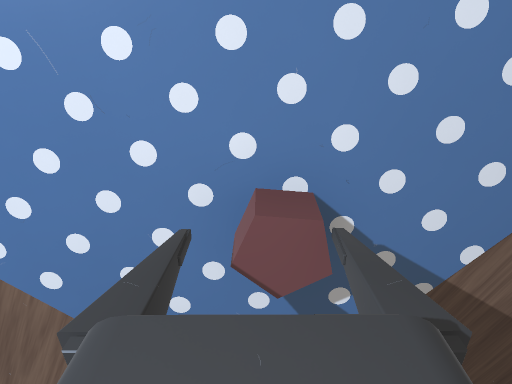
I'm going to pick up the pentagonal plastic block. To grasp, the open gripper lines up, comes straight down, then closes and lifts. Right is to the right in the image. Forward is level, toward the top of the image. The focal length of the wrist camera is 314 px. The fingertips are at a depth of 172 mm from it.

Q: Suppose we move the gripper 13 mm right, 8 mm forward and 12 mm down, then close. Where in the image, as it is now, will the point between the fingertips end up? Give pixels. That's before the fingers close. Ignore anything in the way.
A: (284, 209)

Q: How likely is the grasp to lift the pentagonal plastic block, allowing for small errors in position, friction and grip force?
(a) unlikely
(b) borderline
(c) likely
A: c

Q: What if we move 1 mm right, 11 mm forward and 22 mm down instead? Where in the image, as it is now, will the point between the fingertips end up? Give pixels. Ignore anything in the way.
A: (262, 196)

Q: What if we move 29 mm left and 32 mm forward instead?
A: (204, 177)

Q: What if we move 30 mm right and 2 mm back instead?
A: (315, 236)

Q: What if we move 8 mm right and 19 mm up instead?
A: (277, 253)
